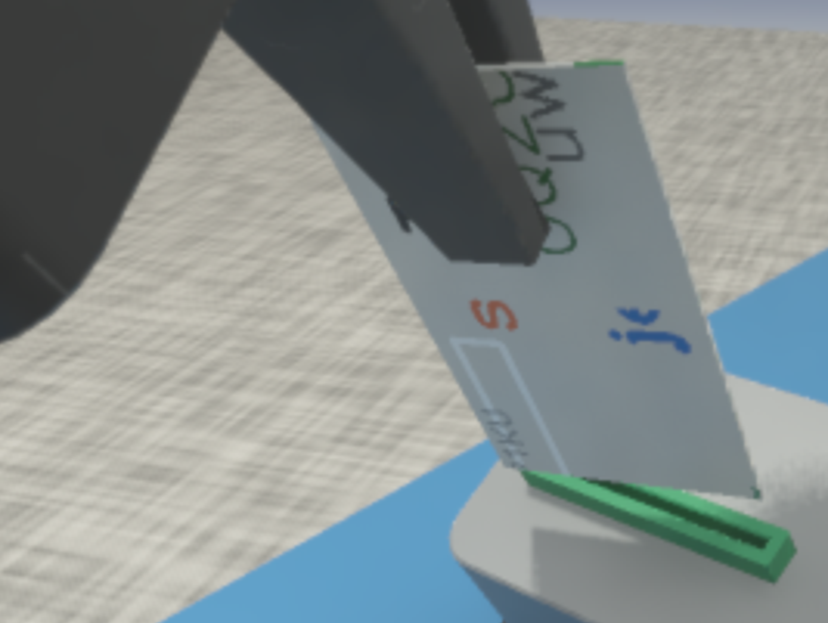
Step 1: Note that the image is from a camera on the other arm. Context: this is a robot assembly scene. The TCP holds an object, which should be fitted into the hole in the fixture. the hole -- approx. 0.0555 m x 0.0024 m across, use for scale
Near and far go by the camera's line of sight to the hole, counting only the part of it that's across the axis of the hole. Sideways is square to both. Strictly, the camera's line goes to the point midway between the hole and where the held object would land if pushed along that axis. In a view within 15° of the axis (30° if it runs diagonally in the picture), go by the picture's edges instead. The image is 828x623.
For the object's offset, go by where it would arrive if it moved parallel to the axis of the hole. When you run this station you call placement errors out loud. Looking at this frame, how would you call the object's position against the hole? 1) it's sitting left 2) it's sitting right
1
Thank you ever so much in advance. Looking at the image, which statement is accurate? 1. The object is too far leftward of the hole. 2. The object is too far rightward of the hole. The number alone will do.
1
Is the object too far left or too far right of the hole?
left
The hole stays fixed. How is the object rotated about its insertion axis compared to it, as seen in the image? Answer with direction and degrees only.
counterclockwise 13.5 degrees
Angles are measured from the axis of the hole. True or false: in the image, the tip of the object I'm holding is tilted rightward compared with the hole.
False
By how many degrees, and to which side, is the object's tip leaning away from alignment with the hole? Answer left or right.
2.8 degrees, left
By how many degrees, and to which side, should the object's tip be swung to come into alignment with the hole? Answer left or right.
2.8 degrees, right
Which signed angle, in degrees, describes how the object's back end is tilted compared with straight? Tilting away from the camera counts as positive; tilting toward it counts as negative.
+2.6°
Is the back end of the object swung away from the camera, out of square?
Yes
